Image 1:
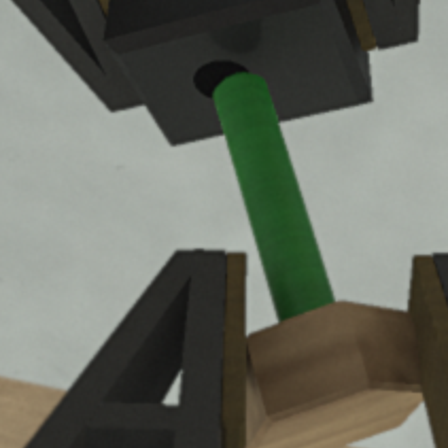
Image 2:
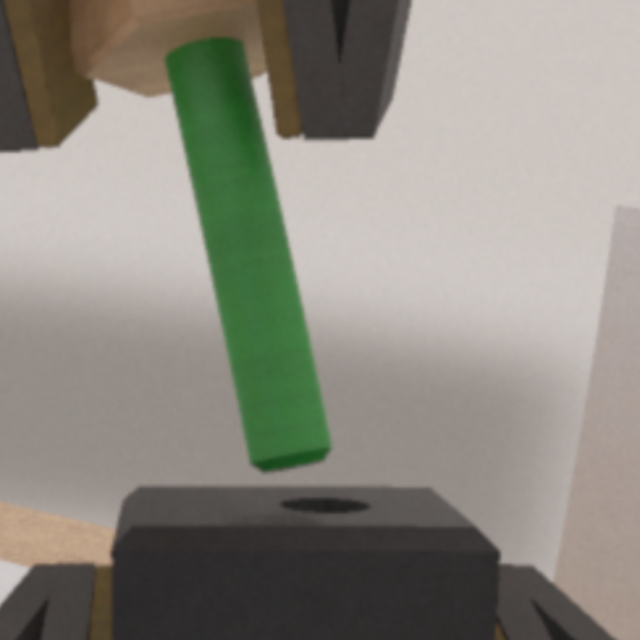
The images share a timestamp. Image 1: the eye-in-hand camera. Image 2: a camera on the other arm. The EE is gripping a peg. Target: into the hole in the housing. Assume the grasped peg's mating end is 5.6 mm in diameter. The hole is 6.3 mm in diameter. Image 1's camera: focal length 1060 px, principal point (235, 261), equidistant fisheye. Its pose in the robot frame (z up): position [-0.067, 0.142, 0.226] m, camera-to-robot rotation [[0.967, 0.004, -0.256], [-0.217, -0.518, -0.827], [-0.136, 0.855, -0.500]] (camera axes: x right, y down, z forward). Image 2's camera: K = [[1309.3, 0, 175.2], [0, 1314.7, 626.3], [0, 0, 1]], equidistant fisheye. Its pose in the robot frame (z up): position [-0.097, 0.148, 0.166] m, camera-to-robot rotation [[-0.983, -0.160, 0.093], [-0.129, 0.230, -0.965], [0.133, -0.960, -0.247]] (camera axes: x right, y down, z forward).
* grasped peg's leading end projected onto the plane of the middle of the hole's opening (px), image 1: (238, 65)
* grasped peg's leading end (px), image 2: (293, 467)

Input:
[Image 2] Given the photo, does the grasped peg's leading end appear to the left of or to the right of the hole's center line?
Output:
left

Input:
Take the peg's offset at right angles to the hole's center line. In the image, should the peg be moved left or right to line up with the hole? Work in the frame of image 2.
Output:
Right
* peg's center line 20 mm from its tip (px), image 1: (289, 253)

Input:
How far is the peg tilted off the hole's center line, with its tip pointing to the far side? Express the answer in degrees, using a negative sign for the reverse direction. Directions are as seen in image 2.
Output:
-10.2

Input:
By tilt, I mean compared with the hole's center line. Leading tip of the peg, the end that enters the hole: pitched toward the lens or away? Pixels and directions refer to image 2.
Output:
Toward the lens
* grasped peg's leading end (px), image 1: (238, 84)

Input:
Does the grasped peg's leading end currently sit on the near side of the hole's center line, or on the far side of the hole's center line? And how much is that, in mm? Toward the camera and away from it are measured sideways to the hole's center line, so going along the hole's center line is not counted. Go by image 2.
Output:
near side, 2 mm

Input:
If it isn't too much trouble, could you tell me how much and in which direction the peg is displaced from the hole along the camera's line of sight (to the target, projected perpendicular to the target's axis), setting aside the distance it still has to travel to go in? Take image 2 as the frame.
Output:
2 mm toward the camera
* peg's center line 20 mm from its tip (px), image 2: (232, 177)
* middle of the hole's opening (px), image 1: (222, 80)
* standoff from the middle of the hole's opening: 3 mm

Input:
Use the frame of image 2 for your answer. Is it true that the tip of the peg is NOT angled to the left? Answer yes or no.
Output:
yes
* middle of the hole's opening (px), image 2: (325, 505)
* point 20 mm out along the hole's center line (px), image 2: (329, 206)
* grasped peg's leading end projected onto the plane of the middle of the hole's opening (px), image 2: (293, 509)
